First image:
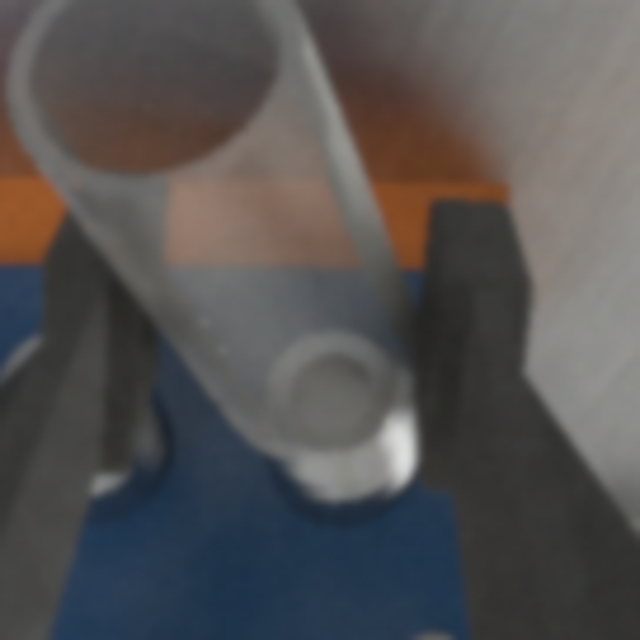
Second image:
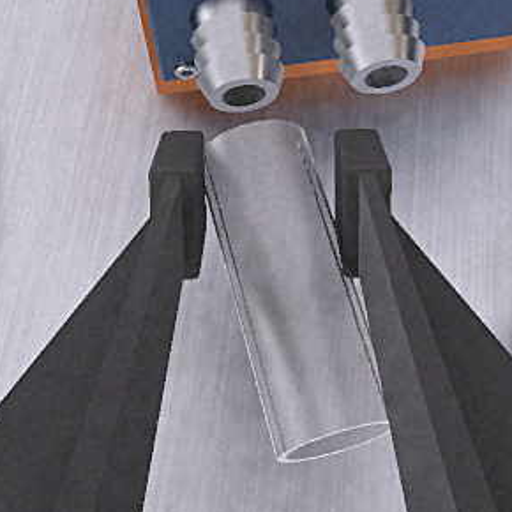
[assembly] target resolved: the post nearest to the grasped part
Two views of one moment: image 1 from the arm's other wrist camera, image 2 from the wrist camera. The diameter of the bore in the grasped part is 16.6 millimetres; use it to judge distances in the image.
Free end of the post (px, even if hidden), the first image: (331, 391)
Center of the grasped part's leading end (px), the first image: (322, 360)
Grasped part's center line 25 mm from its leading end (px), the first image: (254, 239)
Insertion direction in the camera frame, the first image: [-0.01, 0.51, 0.86]
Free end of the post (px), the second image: (243, 95)
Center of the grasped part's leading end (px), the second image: (251, 147)
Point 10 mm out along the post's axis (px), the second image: (251, 145)
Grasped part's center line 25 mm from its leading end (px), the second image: (291, 281)
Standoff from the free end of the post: 0.0112 m
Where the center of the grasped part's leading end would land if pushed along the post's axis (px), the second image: (242, 91)
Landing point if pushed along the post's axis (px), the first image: (332, 406)
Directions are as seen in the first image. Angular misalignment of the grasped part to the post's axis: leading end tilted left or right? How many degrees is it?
7.3° right
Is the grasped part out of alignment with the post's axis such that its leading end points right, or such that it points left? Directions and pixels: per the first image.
Right
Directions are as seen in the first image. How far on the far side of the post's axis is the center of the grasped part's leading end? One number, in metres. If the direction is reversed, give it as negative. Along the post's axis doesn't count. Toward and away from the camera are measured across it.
-0.0016
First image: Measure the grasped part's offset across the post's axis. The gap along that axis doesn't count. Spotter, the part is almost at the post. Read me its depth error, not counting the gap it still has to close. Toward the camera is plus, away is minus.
+1.6 mm
